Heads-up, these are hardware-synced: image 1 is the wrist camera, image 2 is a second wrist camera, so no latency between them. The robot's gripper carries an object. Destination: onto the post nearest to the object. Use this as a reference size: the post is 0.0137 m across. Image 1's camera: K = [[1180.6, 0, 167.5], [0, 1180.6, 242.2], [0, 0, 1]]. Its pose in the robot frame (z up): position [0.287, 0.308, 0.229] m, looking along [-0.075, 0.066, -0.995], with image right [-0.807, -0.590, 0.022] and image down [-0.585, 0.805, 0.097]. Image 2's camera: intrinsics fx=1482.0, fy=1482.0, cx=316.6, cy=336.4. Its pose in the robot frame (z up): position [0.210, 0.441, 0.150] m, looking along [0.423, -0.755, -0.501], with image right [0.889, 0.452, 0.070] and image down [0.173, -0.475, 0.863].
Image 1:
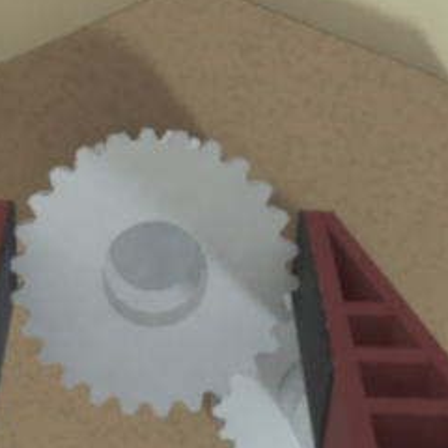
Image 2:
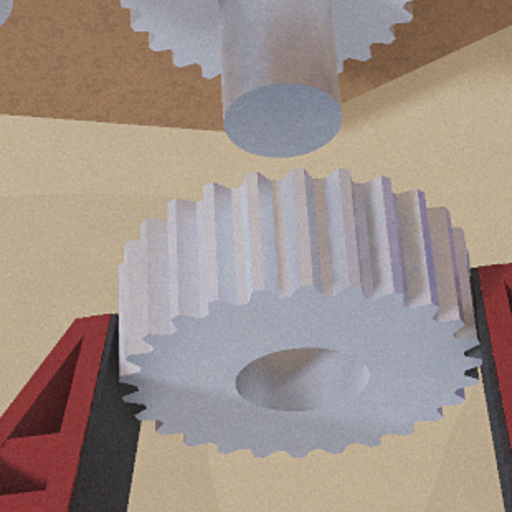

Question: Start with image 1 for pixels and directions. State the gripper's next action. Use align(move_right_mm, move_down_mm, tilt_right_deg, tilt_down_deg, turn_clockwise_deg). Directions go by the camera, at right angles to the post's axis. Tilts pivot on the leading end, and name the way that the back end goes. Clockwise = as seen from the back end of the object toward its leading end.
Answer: align(0.0, 0.0, 0, 1, 0)
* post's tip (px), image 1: x=152, y=248
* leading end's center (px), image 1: x=153, y=263
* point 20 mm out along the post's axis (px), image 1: x=153, y=263
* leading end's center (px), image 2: x=294, y=270
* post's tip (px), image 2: x=283, y=121
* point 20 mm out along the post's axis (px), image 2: x=293, y=267
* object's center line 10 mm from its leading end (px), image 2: x=300, y=351
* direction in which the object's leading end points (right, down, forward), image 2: [-0.07, -0.87, 0.49]
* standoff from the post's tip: 20 mm
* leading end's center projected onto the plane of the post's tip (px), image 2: x=283, y=121
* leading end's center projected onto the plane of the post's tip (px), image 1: x=152, y=248
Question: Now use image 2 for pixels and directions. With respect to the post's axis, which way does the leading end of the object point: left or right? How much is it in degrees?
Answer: 0°
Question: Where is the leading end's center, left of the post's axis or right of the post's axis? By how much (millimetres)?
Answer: 0 mm
